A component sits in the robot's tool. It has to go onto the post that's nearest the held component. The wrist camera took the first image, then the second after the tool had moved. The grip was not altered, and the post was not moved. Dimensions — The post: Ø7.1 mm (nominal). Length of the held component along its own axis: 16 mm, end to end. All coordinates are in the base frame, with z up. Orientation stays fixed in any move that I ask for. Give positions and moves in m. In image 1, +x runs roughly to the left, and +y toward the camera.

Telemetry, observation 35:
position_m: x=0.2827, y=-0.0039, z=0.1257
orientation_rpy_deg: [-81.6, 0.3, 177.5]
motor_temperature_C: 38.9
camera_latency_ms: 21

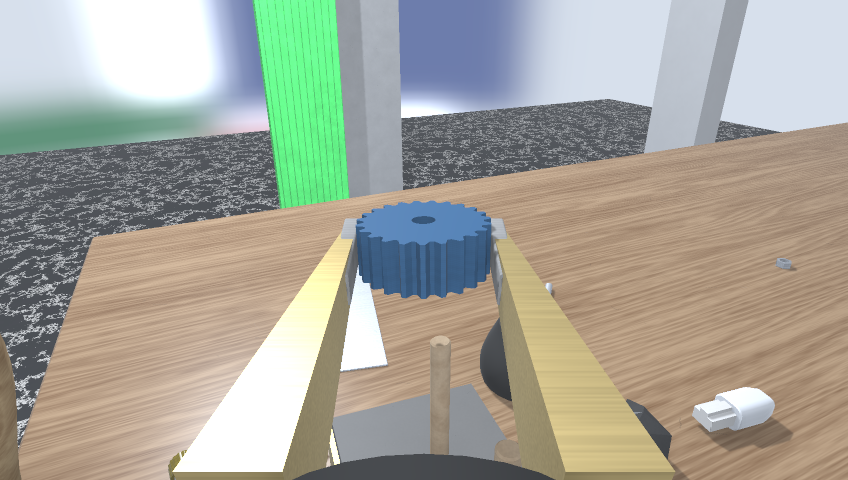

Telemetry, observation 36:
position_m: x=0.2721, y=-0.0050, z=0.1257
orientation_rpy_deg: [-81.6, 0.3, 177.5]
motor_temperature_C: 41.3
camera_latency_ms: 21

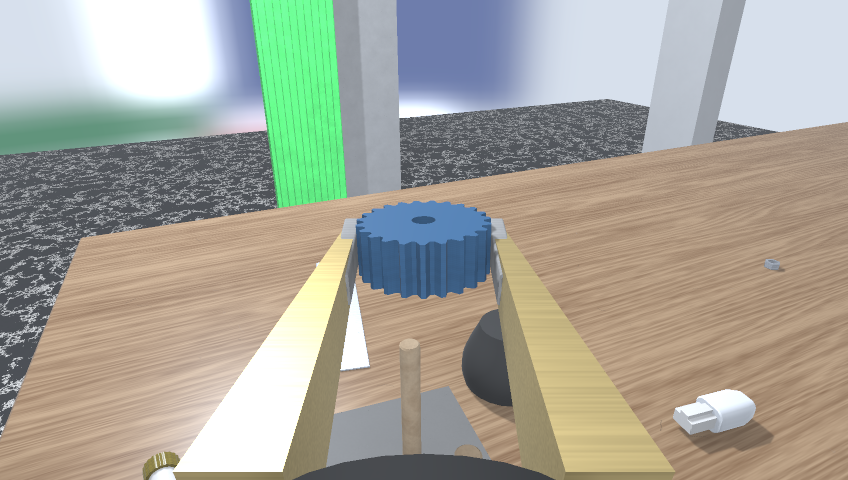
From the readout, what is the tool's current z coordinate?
0.1257 m
